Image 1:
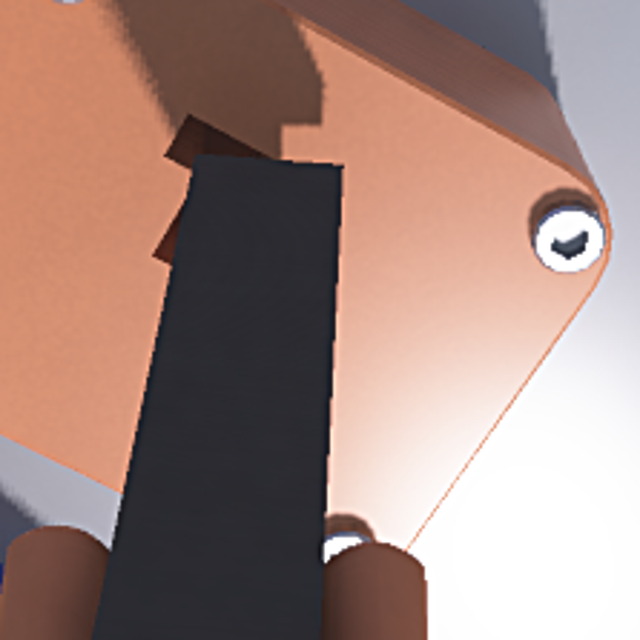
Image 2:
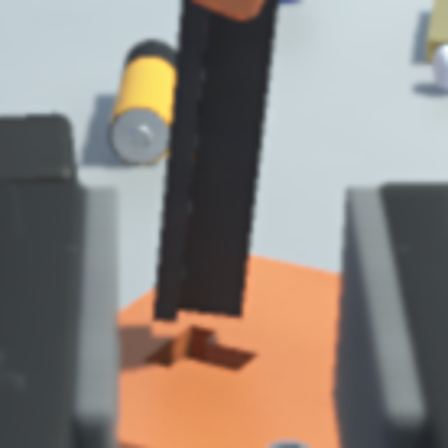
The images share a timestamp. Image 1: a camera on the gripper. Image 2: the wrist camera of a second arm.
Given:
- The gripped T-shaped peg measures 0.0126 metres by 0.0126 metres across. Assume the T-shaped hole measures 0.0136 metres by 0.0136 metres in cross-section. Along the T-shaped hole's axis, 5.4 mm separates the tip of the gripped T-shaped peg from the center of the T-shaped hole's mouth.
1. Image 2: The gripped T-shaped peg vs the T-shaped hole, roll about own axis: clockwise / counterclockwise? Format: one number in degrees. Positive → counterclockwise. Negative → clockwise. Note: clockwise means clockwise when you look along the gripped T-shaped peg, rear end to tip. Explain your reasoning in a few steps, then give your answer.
Across its tip, its midline runs from x=156, y=300 to x=243, y=311
Matched to the T-shaped hole, that would run from x=162, y=292 to x=237, y=320
So it's rolled about 26° counterclockwise
=> +26
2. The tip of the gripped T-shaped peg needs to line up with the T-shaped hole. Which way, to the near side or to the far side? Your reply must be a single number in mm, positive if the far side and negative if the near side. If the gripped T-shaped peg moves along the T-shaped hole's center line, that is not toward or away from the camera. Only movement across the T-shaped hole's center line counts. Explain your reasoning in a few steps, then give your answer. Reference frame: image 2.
Image 2: tip at x=199, y=305, T-shaped hole at x=207, y=352
Image 1: tip at x=265, y=222, T-shaped hole at x=218, y=211
Let g be the gap along the axis, d the offset away from image 2's camera, and s the offset to the right in image 2
s ≈ -0.9 mm
In image 2 it looks 6.7 mm out along the axis: 0.89 g + 0.45 d = 6.7
In image 1 it looks 4.1 mm across the axis (right is positive): 0.99 d + 0.12 s = 4.1
Solving: g = 5.4 mm, d = 4.3 mm
=> -4.3
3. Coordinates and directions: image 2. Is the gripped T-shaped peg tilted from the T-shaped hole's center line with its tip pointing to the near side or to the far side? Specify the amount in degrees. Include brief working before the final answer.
Tip at x=199, y=305
30 mm back along its center line: x=219, y=113
If it were straight, that would be at x=194, y=108
The difference has a component of 4.4 px to the near side
At about 2.42 px/mm, that's 4.4 / 2.42 = 1.8 mm
Its rear end leans asin(1.8 / 30) = 3° that way, so its tip points to the far side
=> Far side, 3°
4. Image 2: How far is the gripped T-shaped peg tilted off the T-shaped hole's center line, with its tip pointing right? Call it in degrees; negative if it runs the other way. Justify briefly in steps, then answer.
Tip at x=199, y=305
30 mm back along its center line: x=219, y=113
If it were straight, that would be at x=194, y=108
The difference has a component of 25.3 px right
At about 7.31 px/mm, that's 25.3 / 7.31 = 3.5 mm
Its rear end leans asin(3.5 / 30) = 7° that way, so its tip points left
=> -7
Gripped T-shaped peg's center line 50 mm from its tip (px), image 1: x=217, y=602
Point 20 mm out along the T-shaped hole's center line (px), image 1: x=211, y=303
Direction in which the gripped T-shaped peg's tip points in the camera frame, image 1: [0.08, -0.51, 0.85]
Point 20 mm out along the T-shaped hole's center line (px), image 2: x=203, y=223
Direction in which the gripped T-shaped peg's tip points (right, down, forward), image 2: [-0.08, 0.89, 0.45]
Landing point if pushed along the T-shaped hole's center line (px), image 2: x=200, y=339
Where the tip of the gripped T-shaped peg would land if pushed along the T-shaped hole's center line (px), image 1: x=265, y=200
